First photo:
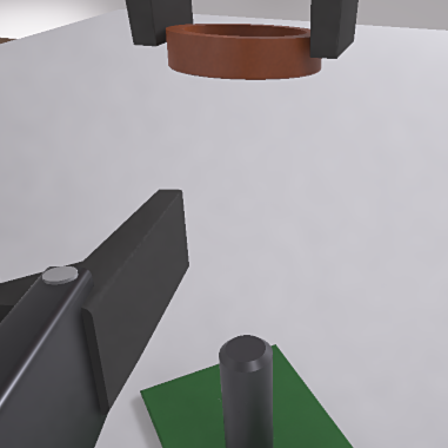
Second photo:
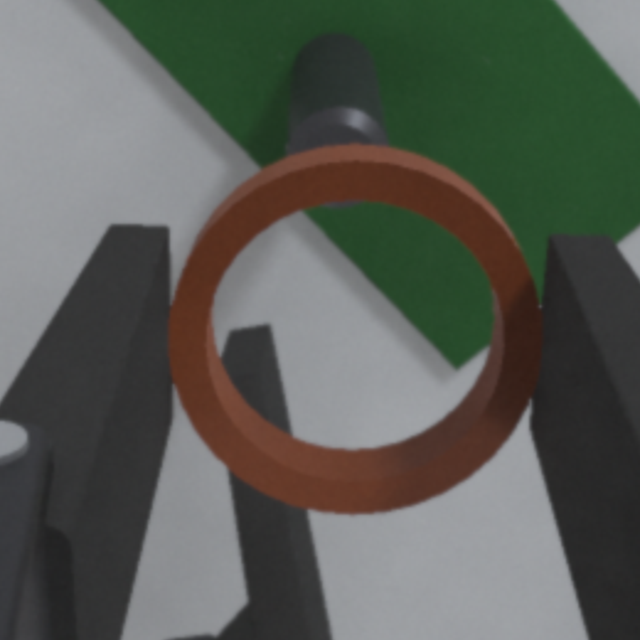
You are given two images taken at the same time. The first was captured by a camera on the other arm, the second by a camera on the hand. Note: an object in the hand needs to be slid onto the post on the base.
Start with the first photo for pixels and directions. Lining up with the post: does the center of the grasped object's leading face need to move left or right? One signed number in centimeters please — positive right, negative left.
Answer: -0.24

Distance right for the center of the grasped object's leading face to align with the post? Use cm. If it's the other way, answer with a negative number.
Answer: -0.24

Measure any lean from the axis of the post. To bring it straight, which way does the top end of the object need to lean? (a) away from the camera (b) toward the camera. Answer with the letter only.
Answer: b

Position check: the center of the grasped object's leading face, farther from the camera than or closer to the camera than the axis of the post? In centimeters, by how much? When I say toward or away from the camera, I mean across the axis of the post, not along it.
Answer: 0.66 cm farther

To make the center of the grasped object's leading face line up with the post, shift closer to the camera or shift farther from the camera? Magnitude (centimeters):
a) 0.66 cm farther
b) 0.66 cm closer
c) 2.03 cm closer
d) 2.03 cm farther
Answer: b

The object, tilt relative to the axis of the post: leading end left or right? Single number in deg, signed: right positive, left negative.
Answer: -1

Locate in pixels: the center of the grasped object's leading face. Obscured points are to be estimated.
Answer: [245, 67]

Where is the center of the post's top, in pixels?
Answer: [245, 348]

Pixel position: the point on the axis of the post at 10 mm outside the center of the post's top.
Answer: [244, 319]

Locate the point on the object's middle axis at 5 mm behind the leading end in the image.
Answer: [245, 42]

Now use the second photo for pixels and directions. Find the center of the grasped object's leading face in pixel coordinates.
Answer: [352, 319]

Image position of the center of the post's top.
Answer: [338, 162]

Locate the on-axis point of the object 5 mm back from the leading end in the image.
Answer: [353, 337]

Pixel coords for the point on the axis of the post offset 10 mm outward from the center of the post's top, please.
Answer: [339, 183]

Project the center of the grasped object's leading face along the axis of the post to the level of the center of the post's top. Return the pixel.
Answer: [339, 113]

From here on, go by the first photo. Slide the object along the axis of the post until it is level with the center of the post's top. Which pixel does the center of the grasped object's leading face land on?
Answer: [253, 331]
